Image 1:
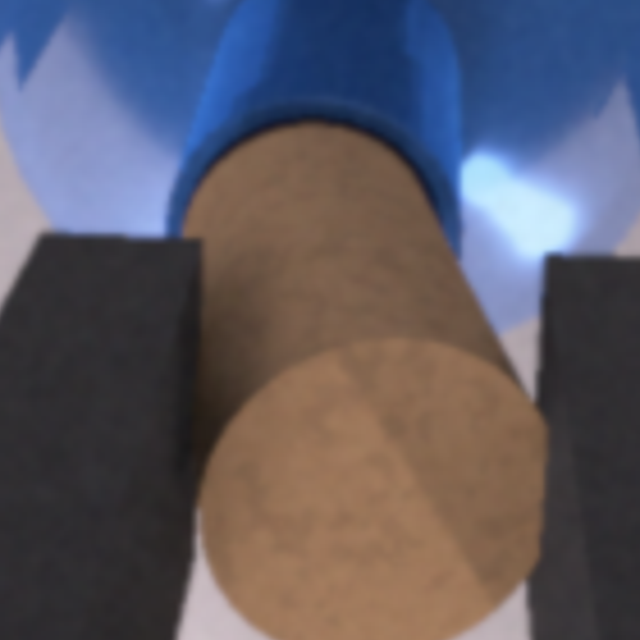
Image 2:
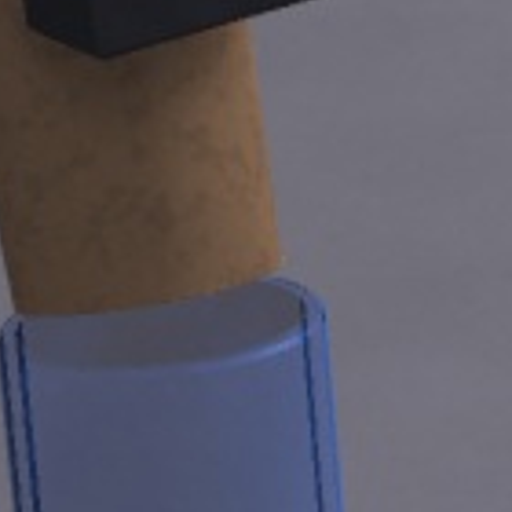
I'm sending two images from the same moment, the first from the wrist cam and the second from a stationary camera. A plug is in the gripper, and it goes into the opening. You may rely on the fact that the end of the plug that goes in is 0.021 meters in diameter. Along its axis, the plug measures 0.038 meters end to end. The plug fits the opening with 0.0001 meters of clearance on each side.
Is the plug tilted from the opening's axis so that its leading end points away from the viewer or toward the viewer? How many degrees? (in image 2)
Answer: 10° toward
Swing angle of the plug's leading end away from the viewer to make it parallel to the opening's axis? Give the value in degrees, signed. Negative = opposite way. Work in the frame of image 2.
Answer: 10
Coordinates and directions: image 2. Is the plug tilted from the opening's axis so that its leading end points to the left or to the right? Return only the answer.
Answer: Right
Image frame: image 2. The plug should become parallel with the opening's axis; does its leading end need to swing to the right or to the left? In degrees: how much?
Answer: 4° left
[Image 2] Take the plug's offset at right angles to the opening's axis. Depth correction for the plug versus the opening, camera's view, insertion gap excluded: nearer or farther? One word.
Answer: farther
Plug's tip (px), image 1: [307, 243]
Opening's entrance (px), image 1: [313, 238]
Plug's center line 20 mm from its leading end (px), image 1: [341, 363]
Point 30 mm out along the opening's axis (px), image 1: [286, 424]
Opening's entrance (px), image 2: [160, 320]
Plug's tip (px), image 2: [148, 286]
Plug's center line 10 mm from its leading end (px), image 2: [125, 151]
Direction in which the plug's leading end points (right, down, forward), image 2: [0.17, 0.97, 0.18]
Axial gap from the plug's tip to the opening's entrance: 2.8 mm
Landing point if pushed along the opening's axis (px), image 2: [152, 324]
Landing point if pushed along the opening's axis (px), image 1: [309, 228]
